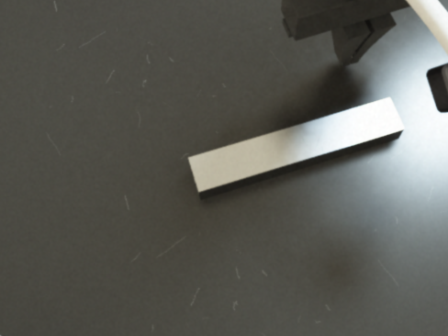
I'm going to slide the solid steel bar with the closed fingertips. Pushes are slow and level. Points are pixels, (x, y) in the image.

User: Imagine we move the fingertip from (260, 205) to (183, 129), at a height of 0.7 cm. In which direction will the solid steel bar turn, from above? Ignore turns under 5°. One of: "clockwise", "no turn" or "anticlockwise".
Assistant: clockwise
